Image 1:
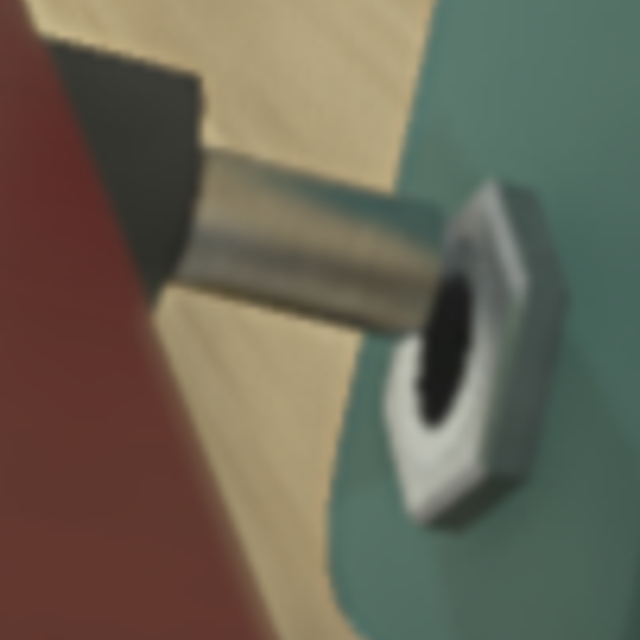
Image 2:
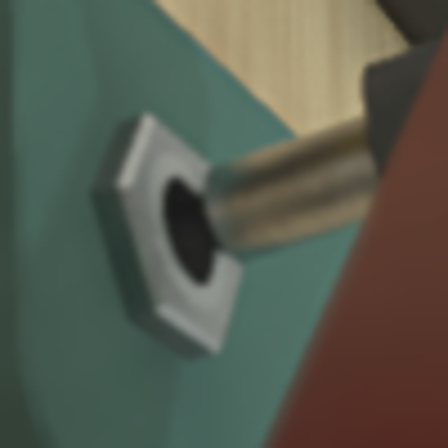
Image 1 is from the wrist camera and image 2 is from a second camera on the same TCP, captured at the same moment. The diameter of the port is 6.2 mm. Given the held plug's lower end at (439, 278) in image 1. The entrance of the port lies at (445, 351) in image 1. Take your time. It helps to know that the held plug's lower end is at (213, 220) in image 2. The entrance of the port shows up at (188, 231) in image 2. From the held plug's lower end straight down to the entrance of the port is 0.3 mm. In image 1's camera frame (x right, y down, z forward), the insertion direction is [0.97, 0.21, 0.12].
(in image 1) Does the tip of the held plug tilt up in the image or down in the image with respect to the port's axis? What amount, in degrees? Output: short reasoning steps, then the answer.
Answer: Tip at (439, 278)
10 mm back along its center line: (187, 214)
If it were straight, that would be at (188, 226)
The difference has a component of 11.2 px up in the image
At about 26.74 px/mm, that's 11.2 / 26.74 = 0.4 mm
Its back end leans asin(0.4 / 10) = 2° that way, so its tip points down in the image
=> Down, 2°
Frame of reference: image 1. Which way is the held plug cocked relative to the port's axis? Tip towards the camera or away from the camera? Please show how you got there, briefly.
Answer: Tip at (439, 278)
10 mm back along its center line: (187, 214)
If it were straight, that would be at (188, 226)
The difference has a component of 3.9 px away from the camera
At about 6.75 px/mm, that's 3.9 / 6.75 = 0.6 mm
Its back end leans asin(0.6 / 10) = 3° that way, so its tip points towards the camera
=> Towards
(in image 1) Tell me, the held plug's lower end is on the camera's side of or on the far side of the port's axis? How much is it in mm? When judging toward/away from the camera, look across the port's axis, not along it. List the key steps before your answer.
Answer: Image 1: tip at (439, 278), port at (445, 351)
Image 2: tip at (213, 220), port at (188, 231)
Let g be the gap along the axis, d the offset away from image 1's camera, and s the offset downward in image 1
s ≈ -2.6 mm
In image 1 it looks 0.7 mm out along the axis: 0.94 g + 0.34 d = 0.7
In image 2 it looks -0.2 mm across the axis (down is positive): -0.91 d - 0.42 s = -0.2
Solving: g = 0.2 mm, d = 1.4 mm
=> Far side, 1.4 mm
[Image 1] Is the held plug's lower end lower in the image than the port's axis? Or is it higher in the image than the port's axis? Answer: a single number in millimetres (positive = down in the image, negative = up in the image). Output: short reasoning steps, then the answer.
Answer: Tip at (439, 278), port at (445, 351)
Gap along the axis ≈ 0.3 mm
Pushed straight in, it lands at (446, 280)
Its miss has a component of 69.7 px up in the image
Scale that way ≈ 26.71 px/mm
Offset = 69.7 / 26.71 = 2.6 mm
=> -2.6
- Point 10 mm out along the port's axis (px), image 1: (191, 298)
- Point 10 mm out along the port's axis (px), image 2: (360, 178)
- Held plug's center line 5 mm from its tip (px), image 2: (297, 191)
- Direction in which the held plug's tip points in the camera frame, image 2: [-0.94, 0.33, 0.11]
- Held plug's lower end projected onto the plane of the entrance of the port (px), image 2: (208, 221)
